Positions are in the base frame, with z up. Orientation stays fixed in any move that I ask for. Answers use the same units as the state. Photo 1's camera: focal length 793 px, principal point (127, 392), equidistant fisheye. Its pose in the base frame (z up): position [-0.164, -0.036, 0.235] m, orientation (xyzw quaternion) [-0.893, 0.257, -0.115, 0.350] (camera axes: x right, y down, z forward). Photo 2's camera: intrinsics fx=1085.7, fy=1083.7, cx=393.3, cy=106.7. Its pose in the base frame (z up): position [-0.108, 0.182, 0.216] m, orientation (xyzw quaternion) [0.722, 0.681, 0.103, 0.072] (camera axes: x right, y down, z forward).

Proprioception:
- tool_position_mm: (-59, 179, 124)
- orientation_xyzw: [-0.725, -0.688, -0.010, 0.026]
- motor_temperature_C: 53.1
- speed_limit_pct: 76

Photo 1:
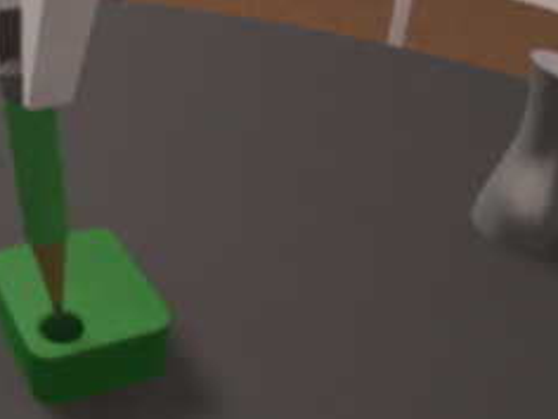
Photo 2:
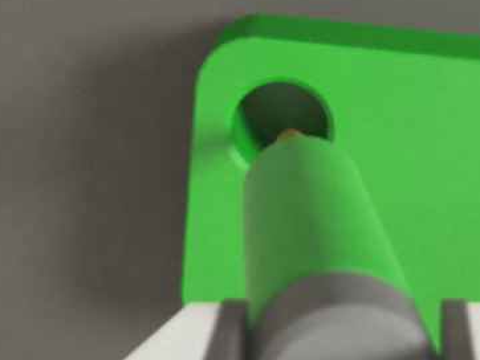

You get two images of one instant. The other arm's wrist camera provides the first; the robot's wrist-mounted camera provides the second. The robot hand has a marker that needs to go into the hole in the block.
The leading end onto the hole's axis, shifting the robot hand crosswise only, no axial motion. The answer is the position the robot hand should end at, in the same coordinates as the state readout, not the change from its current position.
(-59, 177, 124)
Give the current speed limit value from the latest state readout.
76%
